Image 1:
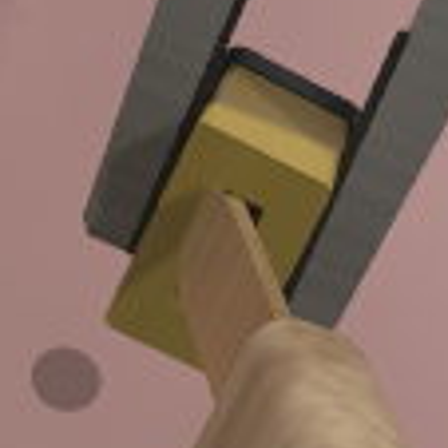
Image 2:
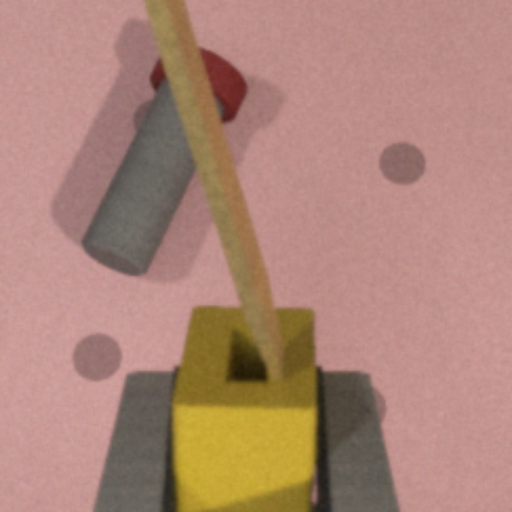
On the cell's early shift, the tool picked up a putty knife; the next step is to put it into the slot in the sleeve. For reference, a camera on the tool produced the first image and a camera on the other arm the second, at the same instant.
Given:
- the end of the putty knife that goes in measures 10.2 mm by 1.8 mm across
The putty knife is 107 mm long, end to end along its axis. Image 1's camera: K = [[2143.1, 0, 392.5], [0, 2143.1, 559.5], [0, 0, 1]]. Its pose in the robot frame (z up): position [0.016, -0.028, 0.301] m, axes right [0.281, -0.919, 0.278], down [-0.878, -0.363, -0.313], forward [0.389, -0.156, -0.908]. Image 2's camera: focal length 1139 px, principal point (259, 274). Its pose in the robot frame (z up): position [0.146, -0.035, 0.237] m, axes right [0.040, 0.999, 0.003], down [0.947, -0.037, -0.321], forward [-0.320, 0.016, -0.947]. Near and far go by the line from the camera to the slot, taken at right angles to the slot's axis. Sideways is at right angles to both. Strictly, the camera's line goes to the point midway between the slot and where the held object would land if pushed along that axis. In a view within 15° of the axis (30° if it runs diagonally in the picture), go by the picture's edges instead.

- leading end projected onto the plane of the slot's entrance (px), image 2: (278, 368)
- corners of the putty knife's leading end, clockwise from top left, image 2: (275, 352), (283, 350), (282, 378), (273, 380)

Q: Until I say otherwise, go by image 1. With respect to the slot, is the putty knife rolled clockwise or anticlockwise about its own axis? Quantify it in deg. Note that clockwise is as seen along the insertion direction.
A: 0°
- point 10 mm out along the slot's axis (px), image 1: (202, 288)
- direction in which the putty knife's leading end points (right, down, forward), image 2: [0.27, 0.87, 0.40]

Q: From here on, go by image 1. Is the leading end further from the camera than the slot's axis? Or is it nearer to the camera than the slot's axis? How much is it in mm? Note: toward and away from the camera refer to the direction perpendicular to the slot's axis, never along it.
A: nearer, 3.2 mm

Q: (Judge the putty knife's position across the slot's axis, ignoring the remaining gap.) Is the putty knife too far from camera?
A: No
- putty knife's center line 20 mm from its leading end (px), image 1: (230, 298)
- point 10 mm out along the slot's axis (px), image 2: (249, 266)
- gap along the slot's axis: 0.3 mm
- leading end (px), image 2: (278, 365)
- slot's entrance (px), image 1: (216, 256)
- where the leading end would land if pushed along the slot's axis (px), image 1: (199, 212)
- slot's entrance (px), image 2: (249, 353)

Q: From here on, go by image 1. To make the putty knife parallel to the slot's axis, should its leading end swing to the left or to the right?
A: right

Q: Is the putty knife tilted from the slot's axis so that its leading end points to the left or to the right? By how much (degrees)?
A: left, 16°
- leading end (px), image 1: (199, 213)

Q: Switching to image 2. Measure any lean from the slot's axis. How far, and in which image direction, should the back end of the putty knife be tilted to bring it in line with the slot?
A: 16° to the right

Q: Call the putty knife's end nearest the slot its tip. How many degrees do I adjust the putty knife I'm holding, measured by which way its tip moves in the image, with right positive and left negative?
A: -16°
